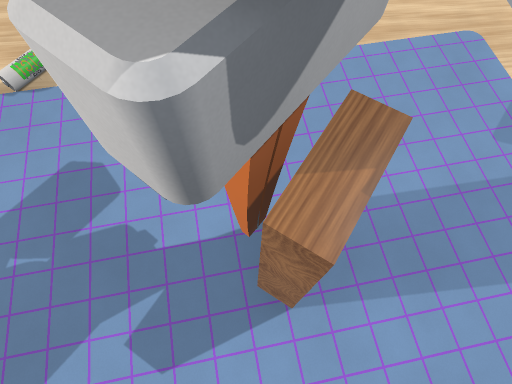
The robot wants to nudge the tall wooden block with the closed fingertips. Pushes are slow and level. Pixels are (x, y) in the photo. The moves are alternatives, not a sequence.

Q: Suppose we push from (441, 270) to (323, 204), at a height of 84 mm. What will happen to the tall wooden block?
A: It starts to tip over.

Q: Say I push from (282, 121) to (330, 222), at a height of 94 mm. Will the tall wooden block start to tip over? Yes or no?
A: Yes
